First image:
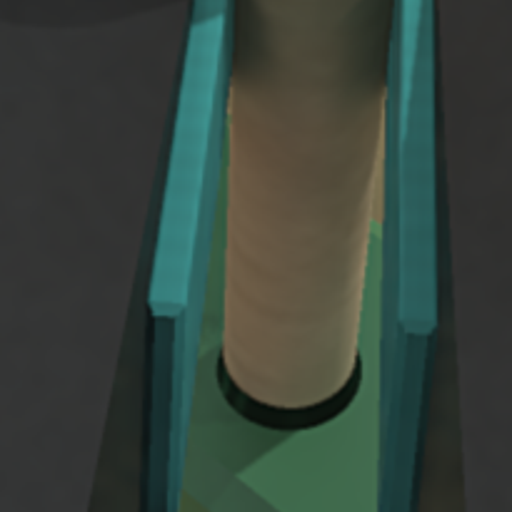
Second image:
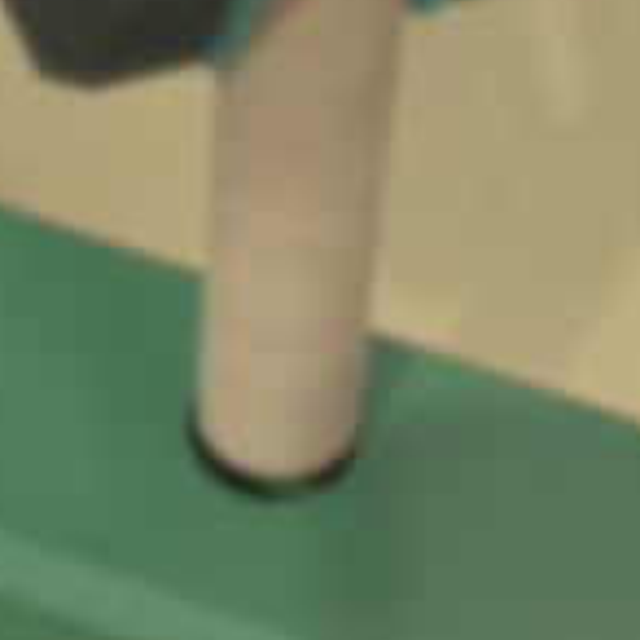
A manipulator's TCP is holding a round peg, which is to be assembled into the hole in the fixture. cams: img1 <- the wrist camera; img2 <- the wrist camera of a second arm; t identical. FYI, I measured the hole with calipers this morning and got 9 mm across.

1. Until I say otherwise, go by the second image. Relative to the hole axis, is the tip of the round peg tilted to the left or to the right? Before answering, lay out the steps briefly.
Tip at (278, 410)
20 mm back along its center line: (301, 132)
If it were straight, that would be at (325, 144)
The difference has a component of 25.6 px to the left
At about 22.41 px/mm, that's 25.6 / 22.41 = 1.1 mm
Its rear end leans asin(1.1 / 20) = 3° that way, so its tip points to the right
Answer: right
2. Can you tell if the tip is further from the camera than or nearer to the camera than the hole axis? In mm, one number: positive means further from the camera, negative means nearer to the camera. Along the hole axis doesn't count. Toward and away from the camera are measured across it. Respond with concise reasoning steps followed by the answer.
The second image: tip at (278, 410), hole at (273, 430)
The first image: tip at (289, 350), hole at (289, 369)
Let g be the gap along the axis, d the offset away from the second image's camera, and s the offset to the right in the second image
s ≈ 0.1 mm
In the second image it looks 1.0 mm out along the axis: 0.59 g + 0.81 d = 1.0
In the first image it looks 1.2 mm out along the axis: 0.55 g - 0.71 d + 0.44 s = 1.2
Solving: g = 1.9 mm, d = -0.2 mm
Answer: -0.2
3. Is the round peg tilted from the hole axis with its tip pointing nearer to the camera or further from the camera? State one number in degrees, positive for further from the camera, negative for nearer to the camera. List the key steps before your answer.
If it were straight, the round peg would be seen about 37° from end-on
It's seen about 38° from end-on
Its rear end leans 38 - 37 = 1° further from the camera, so its tip points nearer to the camera
Answer: -1
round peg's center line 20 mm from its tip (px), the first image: (302, 161)
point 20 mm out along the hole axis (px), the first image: (289, 169)
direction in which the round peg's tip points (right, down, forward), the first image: [-0.02, 0.54, 0.84]
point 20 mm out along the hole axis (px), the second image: (319, 169)
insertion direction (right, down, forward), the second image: [-0.03, 0.52, 0.86]
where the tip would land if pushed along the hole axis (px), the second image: (274, 432)
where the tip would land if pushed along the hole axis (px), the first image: (289, 367)
